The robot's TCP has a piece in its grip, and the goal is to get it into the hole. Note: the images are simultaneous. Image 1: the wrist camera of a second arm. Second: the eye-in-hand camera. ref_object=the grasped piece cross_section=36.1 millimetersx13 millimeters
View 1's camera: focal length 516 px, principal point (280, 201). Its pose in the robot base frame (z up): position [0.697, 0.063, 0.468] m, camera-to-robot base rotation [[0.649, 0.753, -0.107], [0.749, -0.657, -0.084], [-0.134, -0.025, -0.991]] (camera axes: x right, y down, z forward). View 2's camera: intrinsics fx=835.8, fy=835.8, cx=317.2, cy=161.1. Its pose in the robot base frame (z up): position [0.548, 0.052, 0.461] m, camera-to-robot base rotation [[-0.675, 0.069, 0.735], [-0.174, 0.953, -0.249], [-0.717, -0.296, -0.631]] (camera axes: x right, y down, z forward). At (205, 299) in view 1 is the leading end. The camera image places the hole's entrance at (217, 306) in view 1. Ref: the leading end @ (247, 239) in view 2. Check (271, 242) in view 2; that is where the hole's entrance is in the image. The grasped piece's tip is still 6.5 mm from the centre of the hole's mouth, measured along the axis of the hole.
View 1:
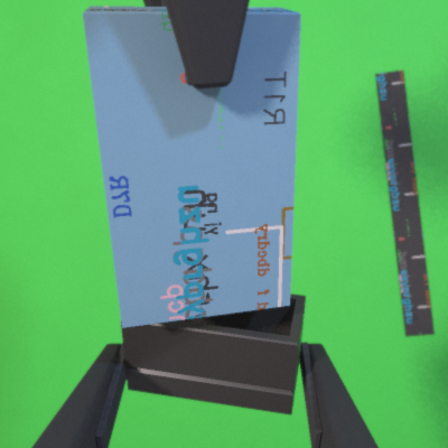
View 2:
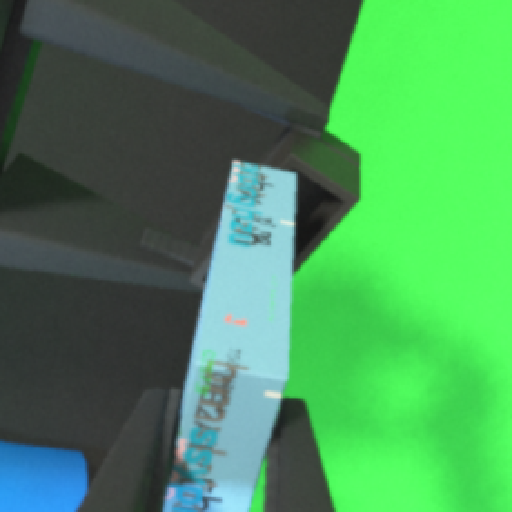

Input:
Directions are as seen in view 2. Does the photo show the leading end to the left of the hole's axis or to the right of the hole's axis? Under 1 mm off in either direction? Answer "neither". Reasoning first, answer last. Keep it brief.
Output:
Leading end at (247, 239), hole at (271, 242)
Gap along the axis ≈ 6.5 mm
Pushed straight in, it lands at (251, 223)
Its miss has a component of 23.6 px left
Scale that way ≈ 4.52 px/mm
Offset = 23.6 / 4.52 = 5.2 mm
So: Left

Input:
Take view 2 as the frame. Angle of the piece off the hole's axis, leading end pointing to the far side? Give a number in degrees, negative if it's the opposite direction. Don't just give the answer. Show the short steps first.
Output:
If it were straight, the piece would be seen about 33° from end-on
It's seen about 32° from end-on
Its tail end leans 33 - 32 = 1° to the near side, so its leading end points to the far side
So: 1

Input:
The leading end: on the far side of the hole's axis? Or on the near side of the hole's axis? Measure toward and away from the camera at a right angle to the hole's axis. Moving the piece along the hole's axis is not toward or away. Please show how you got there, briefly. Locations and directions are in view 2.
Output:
View 2: leading end at (247, 239), hole at (271, 242)
View 1: leading end at (205, 299), hole at (217, 306)
Let g be the gap along the axis, d the offset away from view 2's camera, and s the offset to the right in view 2
s ≈ -5.2 mm
In view 2 it looks 0.4 mm out along the axis: 0.55 g + 0.84 d + 0.02 s = 0.4
In view 1 it looks 1.5 mm out along the axis: 0.78 g + 0.11 d + 0.61 s = 1.5
Solving: g = 6.5 mm, d = -3.7 mm
So: Near side

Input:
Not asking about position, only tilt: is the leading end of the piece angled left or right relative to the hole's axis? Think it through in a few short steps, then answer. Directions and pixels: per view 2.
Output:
Leading end at (247, 239)
50 mm back along its center line: (225, 406)
If it were straight, that would be at (207, 408)
The difference has a component of 17.3 px right
At about 6.25 px/mm, that's 17.3 / 6.25 = 2.8 mm
Its tail end leans asin(2.8 / 50) = 3° that way, so its leading end points left
So: Left

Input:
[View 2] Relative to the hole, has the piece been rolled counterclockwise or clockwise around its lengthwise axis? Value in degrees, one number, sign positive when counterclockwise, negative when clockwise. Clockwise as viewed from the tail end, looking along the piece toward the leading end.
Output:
22

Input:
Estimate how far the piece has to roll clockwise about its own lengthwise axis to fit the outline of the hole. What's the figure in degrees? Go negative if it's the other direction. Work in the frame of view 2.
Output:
22

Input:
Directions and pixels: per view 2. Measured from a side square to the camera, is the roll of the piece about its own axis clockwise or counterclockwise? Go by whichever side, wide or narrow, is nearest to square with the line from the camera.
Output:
Clockwise

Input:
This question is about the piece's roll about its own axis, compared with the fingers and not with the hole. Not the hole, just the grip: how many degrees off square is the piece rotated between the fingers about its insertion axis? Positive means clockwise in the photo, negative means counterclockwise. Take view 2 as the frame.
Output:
8°

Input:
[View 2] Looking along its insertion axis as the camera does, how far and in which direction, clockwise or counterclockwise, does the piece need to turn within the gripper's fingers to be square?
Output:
It needs to turn 8° counterclockwise in the fingers.
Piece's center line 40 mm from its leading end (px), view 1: (198, 128)
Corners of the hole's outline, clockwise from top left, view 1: (154, 280), (296, 299), (289, 336), (133, 314)
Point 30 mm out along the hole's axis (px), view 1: (218, 195)
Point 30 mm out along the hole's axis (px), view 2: (255, 327)
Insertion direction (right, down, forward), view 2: [0.05, -0.46, 0.89]
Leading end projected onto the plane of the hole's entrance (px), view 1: (205, 322)

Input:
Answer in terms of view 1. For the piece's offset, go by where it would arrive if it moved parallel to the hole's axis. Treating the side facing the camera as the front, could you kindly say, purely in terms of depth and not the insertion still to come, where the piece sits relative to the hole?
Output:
In front of it

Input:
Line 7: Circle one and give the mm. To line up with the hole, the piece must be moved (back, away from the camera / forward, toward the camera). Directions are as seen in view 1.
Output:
Back, away from the camera, 5.8 mm
